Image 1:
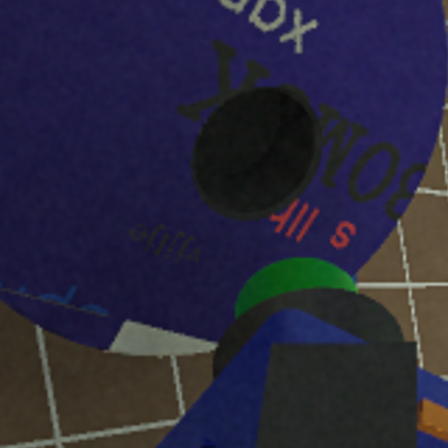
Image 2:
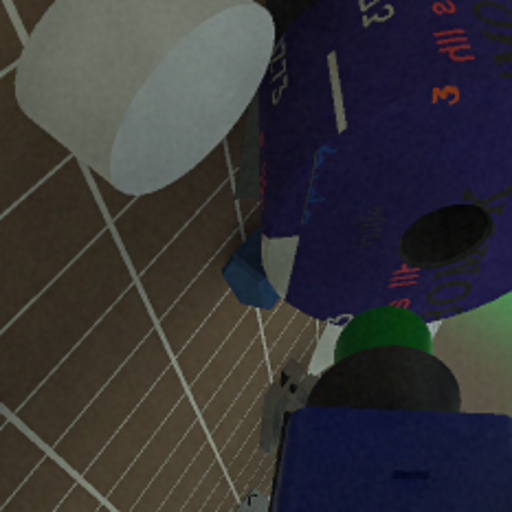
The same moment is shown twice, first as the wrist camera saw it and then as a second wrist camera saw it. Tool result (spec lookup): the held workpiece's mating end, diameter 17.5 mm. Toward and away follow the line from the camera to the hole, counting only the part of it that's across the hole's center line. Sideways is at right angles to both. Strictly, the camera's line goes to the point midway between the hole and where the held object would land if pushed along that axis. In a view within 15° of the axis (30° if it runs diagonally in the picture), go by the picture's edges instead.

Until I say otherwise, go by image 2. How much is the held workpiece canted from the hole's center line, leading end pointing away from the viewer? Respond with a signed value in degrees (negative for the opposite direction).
17
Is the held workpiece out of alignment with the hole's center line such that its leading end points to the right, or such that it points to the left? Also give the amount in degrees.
Right, 7°
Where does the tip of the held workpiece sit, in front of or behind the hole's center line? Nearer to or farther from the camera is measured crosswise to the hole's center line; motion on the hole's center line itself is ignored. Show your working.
Image 2: leading end at (383, 344), hole at (446, 237)
Image 1: leading end at (297, 305), hole at (259, 156)
Let g be the gap along the axis, d the offset away from image 2's camera, and s the offset to the right in image 2
s ≈ -15.5 mm
In image 2 it looks 12.6 mm out along the axis: 0.86 g + 0.51 d + 0.03 s = 12.6
In image 1 it looks -10.3 mm across the axis (right is positive): 0.6 d + 0.8 s = -10.3
Solving: g = 13.1 mm, d = 3.5 mm
So: Behind
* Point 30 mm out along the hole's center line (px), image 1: (371, 276)
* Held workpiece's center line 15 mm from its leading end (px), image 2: (383, 431)
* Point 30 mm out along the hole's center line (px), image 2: (492, 411)
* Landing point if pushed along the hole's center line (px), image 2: (372, 272)
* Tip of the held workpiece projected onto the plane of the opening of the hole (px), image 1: (256, 255)
